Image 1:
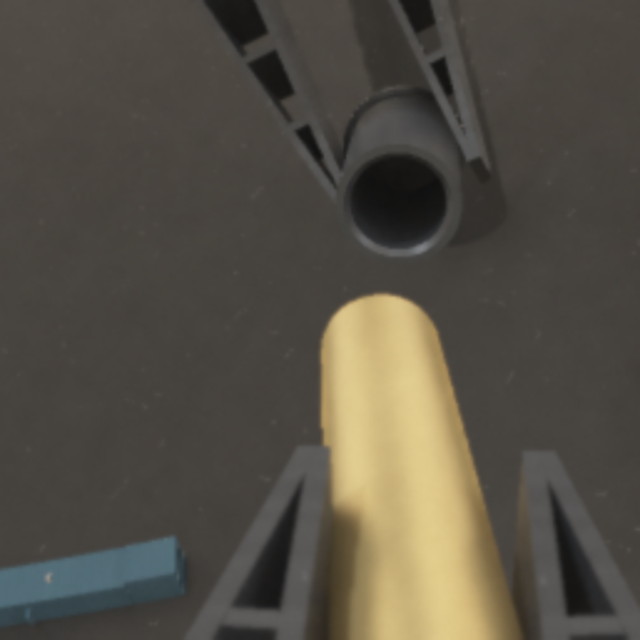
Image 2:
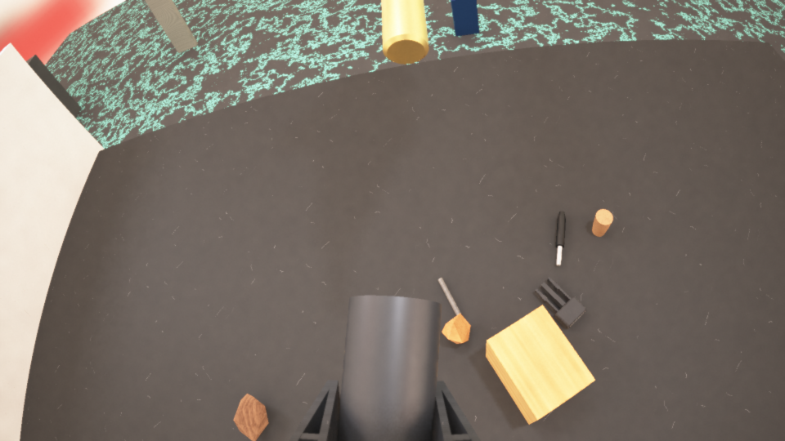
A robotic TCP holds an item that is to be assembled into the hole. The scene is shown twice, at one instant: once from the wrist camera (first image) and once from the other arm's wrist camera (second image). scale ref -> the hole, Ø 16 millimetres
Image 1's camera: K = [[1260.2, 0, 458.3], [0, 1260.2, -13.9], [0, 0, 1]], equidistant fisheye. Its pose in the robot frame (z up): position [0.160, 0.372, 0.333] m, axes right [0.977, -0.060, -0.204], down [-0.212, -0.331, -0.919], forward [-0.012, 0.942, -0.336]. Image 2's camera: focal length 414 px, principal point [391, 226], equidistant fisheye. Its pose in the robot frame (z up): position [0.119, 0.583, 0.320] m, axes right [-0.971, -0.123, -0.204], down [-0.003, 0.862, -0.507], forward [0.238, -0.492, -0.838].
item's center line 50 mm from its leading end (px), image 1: [414, 579]
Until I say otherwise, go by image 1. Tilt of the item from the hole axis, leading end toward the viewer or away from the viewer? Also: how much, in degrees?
away, 3°
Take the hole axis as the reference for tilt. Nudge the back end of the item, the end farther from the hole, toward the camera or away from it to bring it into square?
Away from it
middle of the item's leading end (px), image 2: [406, 52]
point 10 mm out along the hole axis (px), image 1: [396, 224]
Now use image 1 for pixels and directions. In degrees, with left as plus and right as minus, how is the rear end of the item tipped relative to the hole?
-5°
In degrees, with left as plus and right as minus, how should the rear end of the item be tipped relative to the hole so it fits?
+5°
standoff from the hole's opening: 68 mm
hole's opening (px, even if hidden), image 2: [395, 302]
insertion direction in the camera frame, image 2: [-0.08, 0.95, -0.30]
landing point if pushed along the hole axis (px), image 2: [386, 299]
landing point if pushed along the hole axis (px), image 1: [399, 180]
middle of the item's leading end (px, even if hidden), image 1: [380, 346]
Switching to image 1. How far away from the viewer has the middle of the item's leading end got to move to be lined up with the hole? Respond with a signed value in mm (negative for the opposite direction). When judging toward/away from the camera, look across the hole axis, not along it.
4
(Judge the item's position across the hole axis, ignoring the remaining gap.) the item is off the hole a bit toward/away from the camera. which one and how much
toward, 4 mm
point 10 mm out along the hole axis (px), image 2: [398, 259]
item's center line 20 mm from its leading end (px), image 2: [402, 5]
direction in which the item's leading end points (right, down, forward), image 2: [0.03, 0.95, -0.30]
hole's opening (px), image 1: [398, 205]
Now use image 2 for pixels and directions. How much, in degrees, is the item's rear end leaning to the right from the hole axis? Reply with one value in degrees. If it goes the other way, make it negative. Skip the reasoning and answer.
-6
